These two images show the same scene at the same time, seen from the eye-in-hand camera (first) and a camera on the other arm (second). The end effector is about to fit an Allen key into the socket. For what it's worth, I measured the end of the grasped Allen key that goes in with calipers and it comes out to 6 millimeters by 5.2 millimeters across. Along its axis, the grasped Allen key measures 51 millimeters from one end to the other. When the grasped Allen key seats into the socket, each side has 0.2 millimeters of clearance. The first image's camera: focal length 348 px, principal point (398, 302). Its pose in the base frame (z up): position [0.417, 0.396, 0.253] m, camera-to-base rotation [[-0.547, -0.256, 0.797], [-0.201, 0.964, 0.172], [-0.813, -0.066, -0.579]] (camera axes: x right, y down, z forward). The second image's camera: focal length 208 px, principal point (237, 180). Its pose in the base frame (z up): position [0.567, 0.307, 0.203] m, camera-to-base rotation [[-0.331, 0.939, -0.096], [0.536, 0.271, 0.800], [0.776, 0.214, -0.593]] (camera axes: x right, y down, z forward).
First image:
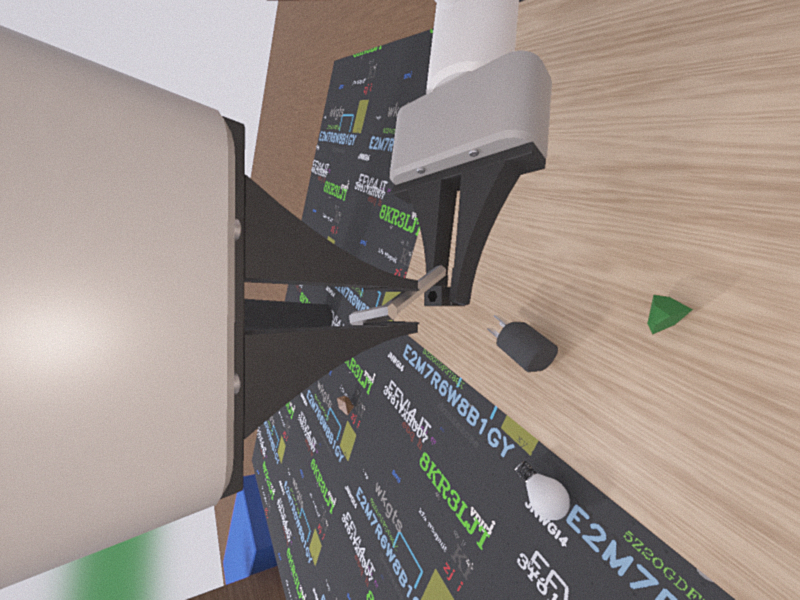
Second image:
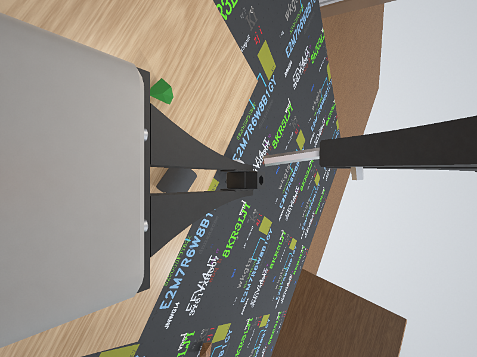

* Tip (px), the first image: (440, 270)
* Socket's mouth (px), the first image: (432, 296)
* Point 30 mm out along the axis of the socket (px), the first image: (392, 294)
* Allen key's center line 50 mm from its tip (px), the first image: (383, 315)
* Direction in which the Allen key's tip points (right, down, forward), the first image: [0.51, -0.39, 0.76]
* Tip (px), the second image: (263, 161)
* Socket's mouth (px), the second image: (261, 180)
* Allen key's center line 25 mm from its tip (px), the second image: (309, 154)
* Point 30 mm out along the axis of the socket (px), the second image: (310, 180)
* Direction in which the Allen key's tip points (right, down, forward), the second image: [-0.98, 0.13, 0.17]
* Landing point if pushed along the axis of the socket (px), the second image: (251, 161)
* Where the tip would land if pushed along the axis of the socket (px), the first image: (450, 271)

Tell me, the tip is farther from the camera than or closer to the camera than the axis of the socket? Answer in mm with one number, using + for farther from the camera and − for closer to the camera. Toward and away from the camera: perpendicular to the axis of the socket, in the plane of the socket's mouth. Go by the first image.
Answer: -9.4

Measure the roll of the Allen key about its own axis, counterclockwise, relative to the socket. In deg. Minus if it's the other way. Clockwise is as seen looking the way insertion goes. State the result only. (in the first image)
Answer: +8.8

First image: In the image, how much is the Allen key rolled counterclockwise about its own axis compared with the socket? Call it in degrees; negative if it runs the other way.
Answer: +8.8

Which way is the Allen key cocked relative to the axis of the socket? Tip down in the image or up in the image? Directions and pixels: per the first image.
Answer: Up

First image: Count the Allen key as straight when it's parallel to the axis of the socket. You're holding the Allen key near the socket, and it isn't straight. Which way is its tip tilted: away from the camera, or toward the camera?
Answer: away

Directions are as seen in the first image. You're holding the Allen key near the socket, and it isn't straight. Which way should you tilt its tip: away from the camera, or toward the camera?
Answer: toward

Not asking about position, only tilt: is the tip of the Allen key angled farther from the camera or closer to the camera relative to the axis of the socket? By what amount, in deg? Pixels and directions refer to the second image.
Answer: Closer, 24.2°

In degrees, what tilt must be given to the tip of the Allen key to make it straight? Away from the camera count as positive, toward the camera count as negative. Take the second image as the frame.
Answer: +24.2°
